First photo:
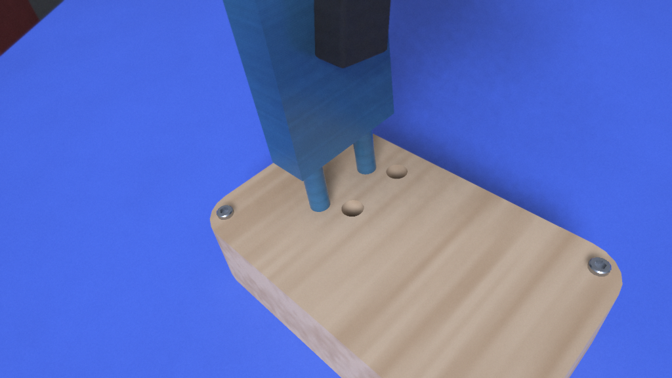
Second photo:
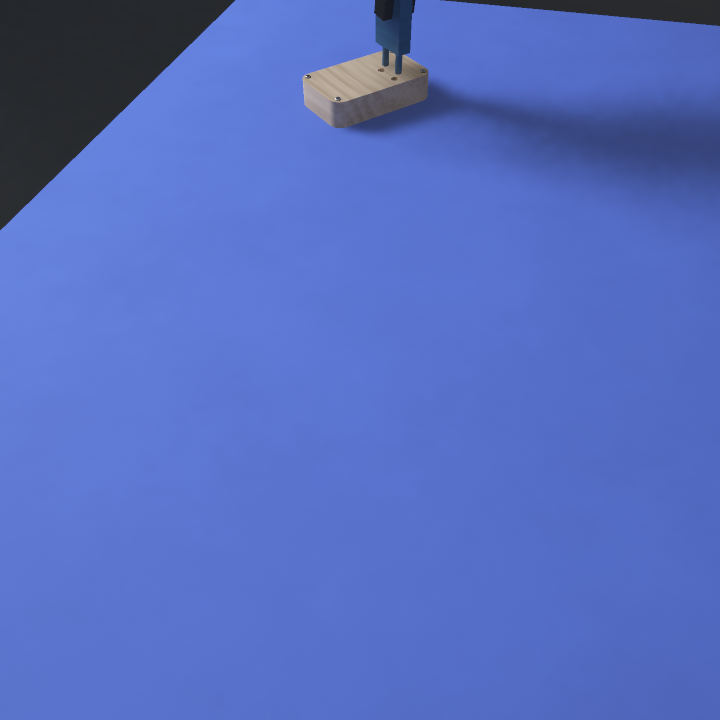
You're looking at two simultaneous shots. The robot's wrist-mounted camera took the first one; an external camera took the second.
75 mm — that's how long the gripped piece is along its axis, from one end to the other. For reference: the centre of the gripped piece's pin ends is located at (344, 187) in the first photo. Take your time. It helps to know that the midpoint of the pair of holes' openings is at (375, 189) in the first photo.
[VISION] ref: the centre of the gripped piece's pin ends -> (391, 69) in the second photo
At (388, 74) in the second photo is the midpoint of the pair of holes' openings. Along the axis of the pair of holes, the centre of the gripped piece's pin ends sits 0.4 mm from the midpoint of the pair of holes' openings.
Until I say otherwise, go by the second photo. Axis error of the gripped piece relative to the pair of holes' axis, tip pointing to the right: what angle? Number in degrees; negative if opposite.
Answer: -1
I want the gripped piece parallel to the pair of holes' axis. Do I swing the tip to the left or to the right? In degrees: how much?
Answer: Right, 1 degree
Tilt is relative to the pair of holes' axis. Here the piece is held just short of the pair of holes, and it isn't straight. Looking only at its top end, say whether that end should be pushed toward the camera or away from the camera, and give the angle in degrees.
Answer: Toward the camera, 2°
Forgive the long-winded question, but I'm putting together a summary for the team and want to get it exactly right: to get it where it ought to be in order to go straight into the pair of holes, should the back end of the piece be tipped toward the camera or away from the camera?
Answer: Toward
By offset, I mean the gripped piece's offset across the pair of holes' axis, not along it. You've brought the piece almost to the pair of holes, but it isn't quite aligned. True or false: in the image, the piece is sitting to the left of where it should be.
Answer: False
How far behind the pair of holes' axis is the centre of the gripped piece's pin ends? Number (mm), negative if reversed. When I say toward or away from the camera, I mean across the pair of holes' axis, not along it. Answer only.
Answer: 7.6
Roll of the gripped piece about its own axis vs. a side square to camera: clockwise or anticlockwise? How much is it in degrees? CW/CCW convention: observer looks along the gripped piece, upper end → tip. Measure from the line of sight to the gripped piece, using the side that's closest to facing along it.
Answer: Anticlockwise, 35 degrees
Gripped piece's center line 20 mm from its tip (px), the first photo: (333, 124)
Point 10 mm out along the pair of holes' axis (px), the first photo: (373, 159)
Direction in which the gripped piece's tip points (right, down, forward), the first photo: [0.14, 0.72, 0.68]
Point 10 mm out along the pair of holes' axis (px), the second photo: (388, 61)
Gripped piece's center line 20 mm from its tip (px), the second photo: (392, 42)
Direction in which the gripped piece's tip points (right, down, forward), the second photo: [0.00, 0.71, 0.70]
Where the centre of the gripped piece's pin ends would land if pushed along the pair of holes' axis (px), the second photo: (391, 69)
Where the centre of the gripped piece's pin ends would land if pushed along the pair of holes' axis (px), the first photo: (344, 188)
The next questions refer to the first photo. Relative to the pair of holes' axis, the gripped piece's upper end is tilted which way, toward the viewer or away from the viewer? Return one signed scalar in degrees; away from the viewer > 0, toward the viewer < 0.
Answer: 1
